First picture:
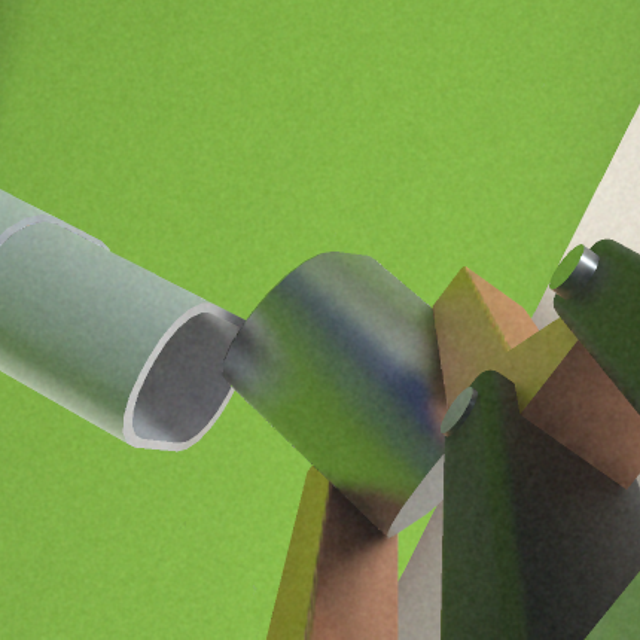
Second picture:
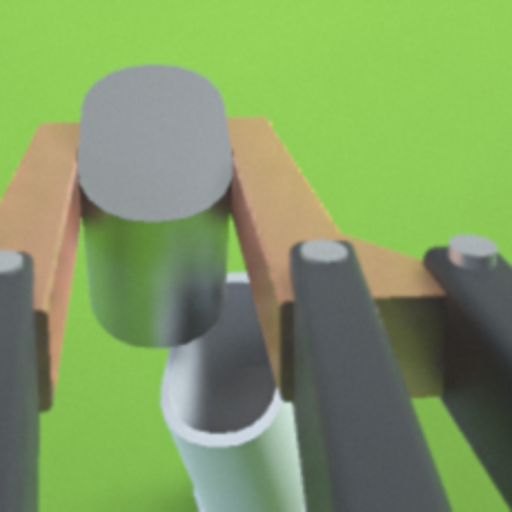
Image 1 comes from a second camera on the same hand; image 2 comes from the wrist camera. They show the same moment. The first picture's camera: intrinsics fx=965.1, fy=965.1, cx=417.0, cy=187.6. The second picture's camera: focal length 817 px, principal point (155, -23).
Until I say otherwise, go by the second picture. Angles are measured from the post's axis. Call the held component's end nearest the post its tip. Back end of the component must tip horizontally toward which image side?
Left

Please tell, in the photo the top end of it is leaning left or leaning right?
right

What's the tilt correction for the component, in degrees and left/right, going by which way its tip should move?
13° right

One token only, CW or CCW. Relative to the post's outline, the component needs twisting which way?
CW

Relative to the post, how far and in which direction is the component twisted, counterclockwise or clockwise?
It's twisted 14° counterclockwise.

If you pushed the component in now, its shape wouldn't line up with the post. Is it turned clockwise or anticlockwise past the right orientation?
It's turned anticlockwise past it.

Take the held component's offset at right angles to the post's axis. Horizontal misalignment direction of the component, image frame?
left

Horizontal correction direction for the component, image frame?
right

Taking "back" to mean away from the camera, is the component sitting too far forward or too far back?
too far back

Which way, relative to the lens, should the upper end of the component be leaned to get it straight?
Away from the lens

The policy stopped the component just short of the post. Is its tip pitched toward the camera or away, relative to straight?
Its tip is pitched away from the camera.
